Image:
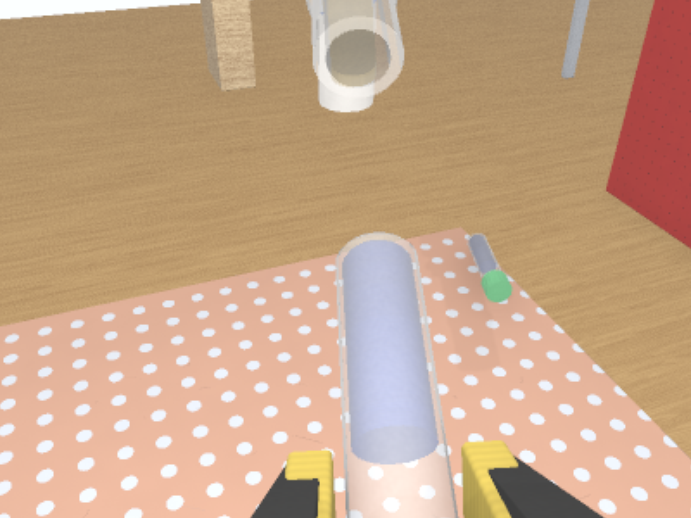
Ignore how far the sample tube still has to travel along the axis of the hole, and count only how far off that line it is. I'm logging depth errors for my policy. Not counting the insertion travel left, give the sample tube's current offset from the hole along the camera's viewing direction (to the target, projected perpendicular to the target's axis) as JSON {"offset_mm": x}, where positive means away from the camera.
{"offset_mm": 4.7}
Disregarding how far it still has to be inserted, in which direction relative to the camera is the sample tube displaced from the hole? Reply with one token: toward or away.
away
